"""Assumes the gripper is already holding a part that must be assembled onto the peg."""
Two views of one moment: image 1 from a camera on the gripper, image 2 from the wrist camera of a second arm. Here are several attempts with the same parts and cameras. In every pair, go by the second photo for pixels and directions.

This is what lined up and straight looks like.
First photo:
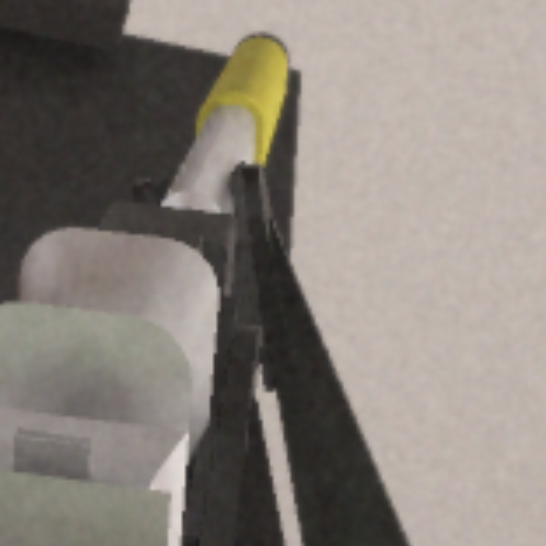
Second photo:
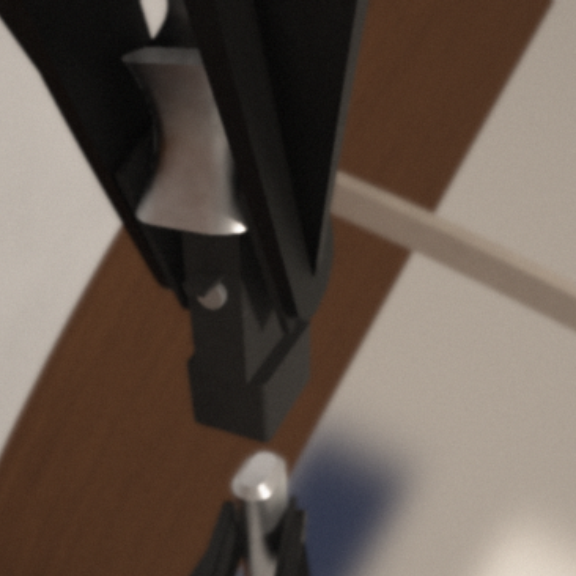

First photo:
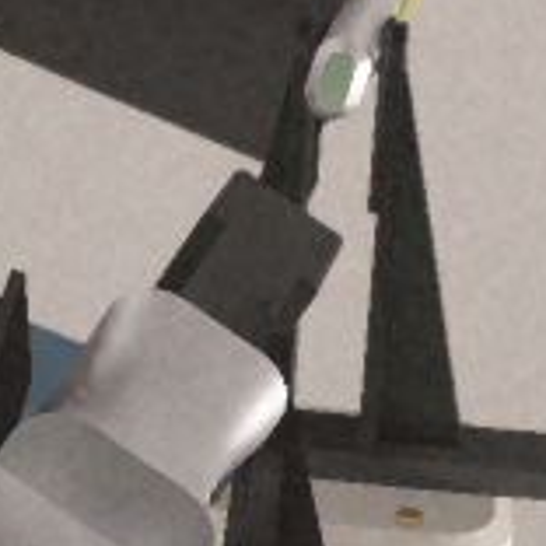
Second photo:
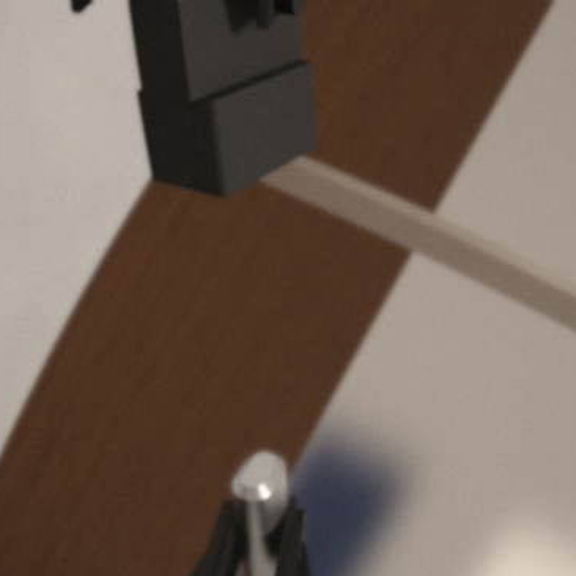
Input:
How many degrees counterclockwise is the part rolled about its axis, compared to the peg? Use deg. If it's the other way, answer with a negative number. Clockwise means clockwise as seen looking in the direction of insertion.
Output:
-15
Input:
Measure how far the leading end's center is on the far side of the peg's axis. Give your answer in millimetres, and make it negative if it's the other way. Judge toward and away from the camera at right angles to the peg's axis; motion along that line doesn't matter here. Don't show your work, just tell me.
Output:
-2.6
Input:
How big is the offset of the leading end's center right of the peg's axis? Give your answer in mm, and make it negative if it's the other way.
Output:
-1.2
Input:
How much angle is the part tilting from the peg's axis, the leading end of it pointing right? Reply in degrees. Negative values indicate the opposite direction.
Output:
5
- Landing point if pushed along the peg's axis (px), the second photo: (253,479)
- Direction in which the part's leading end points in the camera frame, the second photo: [0.02, 0.75, 0.66]

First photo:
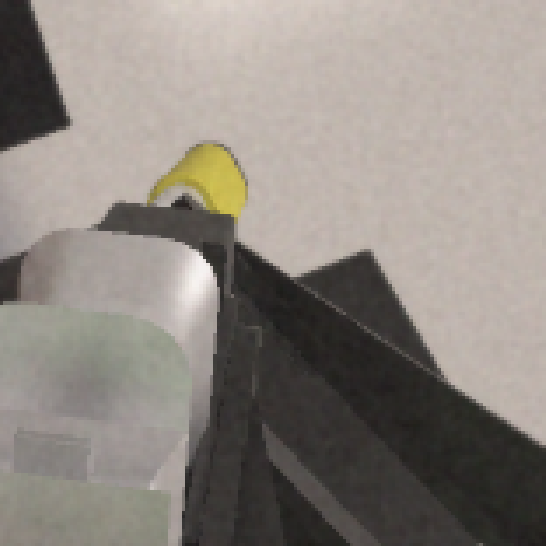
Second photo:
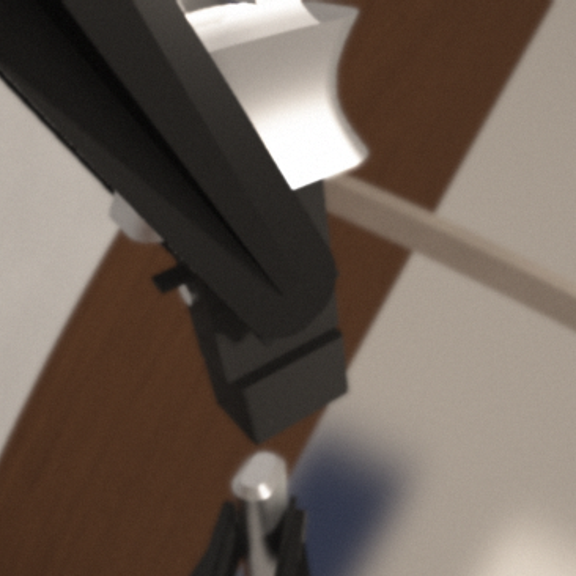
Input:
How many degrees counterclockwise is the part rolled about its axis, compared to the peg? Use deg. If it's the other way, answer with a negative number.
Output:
-34
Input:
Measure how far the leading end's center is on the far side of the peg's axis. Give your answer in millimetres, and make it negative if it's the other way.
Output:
-2.1
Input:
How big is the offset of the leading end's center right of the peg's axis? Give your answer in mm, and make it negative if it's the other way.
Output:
5.1
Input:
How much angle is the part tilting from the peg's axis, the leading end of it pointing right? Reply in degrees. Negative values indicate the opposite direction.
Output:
7
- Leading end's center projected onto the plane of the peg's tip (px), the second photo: (284,475)
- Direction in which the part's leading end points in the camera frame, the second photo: [0.06, 0.74, 0.67]

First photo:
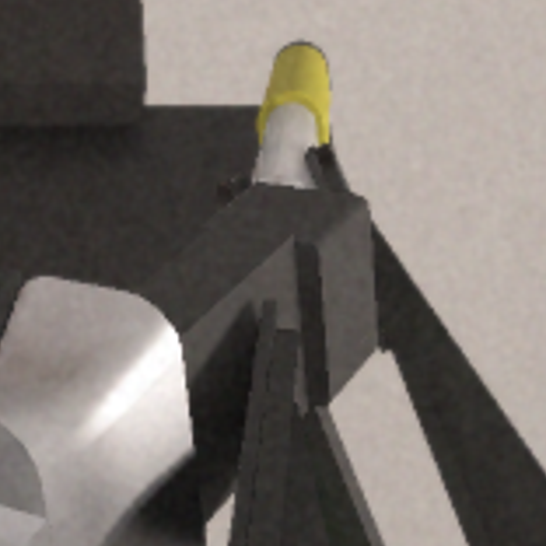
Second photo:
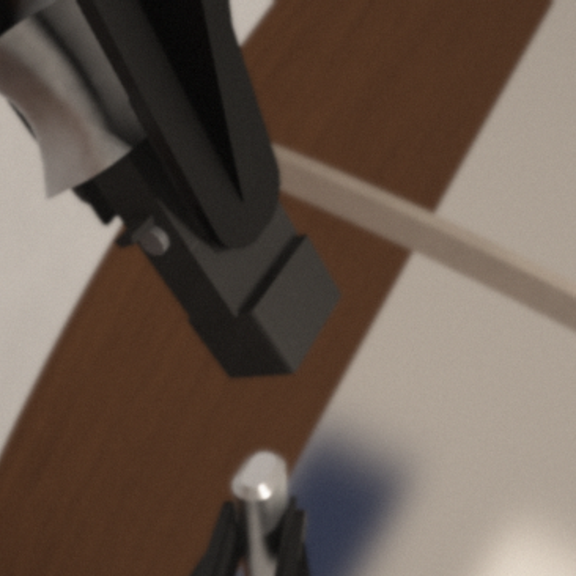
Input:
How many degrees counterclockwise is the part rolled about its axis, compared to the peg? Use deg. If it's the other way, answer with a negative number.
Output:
-5
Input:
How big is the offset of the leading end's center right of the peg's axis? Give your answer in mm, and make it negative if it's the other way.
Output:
6.1
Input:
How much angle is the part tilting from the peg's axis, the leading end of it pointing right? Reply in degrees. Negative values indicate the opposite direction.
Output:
28
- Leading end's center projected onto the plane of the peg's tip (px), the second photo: (289,467)
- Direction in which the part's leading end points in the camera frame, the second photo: [0.42, 0.70, 0.57]
